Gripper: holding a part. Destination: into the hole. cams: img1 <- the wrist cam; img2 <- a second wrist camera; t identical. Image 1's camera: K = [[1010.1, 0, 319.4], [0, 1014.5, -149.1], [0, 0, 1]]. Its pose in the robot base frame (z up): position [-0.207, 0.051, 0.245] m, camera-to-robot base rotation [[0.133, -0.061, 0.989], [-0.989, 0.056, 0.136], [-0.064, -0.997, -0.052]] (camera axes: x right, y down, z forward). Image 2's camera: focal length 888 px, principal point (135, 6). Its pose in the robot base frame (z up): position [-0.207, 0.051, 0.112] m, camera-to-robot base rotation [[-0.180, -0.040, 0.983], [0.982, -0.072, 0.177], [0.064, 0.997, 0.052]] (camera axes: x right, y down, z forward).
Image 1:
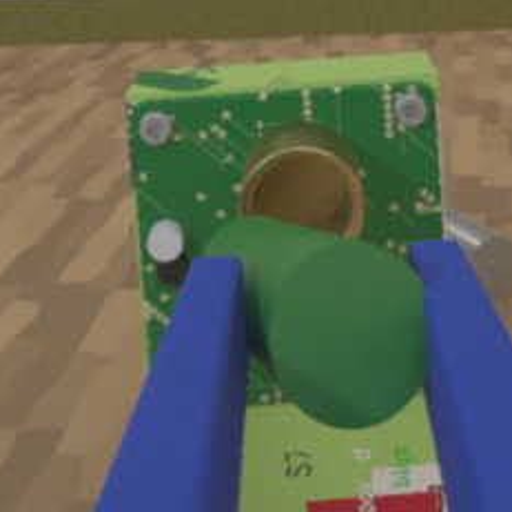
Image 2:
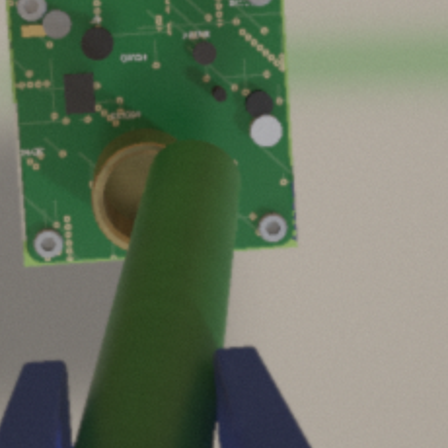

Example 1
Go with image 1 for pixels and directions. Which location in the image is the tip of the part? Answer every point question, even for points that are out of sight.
(251, 271)
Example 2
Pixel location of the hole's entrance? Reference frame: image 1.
(301, 210)
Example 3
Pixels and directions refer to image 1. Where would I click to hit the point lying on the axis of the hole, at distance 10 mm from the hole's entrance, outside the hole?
(302, 232)
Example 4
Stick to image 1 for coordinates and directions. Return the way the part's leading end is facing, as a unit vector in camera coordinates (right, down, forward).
[-0.21, 0.30, 0.93]
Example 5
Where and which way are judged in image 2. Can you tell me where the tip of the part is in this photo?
(194, 179)
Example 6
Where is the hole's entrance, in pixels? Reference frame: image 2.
(147, 199)
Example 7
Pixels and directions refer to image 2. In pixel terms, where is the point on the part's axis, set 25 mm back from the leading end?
(180, 256)
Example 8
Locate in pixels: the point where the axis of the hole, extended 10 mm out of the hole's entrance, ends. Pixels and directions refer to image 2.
(149, 211)
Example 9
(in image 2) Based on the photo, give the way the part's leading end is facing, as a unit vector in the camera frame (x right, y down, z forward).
[0.17, -0.39, 0.91]
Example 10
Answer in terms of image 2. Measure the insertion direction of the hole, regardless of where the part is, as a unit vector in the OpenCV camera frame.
[-0.02, -0.05, 1.00]
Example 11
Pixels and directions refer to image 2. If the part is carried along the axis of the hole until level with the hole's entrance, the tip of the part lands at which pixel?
(190, 167)
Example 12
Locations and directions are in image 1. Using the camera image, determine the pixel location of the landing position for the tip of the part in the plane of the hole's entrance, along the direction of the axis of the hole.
(254, 246)
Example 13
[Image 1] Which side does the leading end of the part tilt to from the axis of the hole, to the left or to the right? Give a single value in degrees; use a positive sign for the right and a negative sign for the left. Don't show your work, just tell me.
-10
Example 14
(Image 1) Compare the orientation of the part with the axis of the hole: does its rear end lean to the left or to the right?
Right
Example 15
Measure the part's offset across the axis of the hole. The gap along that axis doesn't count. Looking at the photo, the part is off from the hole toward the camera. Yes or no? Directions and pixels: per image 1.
No
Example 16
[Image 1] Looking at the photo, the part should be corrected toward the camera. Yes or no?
Yes
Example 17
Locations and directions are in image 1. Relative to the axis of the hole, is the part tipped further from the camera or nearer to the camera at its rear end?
Nearer
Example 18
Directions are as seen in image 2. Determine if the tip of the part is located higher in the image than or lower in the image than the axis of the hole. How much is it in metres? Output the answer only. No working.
0.0070 m higher
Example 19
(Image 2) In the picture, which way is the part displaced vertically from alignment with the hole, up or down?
Up
